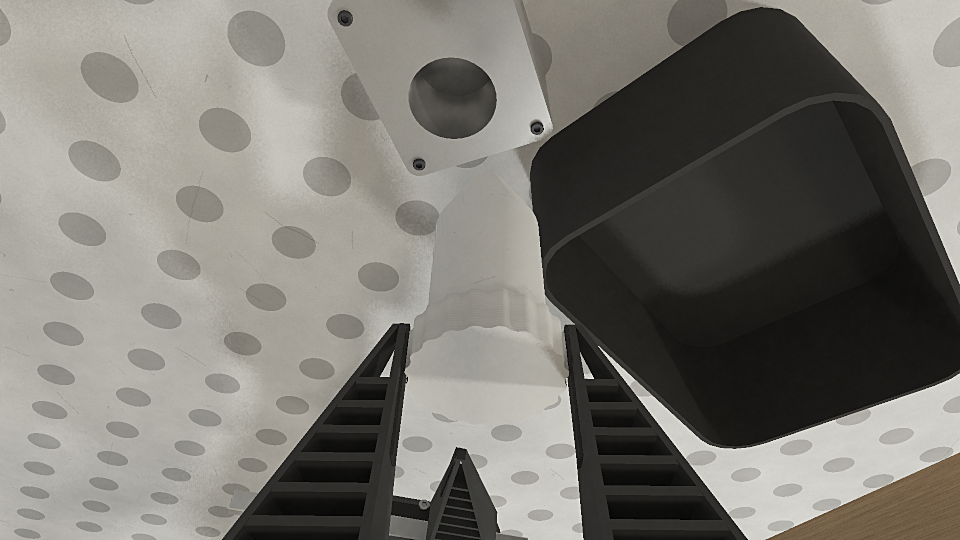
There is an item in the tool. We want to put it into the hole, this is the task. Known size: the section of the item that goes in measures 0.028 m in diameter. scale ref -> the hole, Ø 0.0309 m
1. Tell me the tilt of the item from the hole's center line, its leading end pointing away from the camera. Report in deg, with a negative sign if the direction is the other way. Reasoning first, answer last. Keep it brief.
If it were straight, the item would be seen about 35° from end-on
It's seen about 35° from end-on
Its rear end leans 35 - 35 = 0°
Answer: 0
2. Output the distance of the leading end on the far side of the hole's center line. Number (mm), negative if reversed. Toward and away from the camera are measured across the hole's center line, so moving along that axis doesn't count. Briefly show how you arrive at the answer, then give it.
Leading end at (487, 178), hole at (452, 100)
Gap along the axis ≈ 42.1 mm
Pushed straight in, it lands at (487, 109)
Its miss has a component of 7.7 px away from the camera
Scale that way ≈ 2.6 px/mm
Offset = 7.7 / 2.6 = 3.0 mm
Answer: 3.0
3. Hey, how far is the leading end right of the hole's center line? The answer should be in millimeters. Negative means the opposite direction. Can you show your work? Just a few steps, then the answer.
Leading end at (487, 178), hole at (452, 100)
Gap along the axis ≈ 42.1 mm
Pushed straight in, it lands at (487, 109)
Its miss has a component of 35.5 px right
Scale that way ≈ 2.85 px/mm
Offset = 35.5 / 2.85 = 12.5 mm
Answer: 12.5
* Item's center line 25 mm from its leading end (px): (487, 231)
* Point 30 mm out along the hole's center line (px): (448, 146)
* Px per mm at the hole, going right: 2.9
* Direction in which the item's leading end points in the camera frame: [0.01, -0.69, 0.73]
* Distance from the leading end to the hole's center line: 12.8 mm
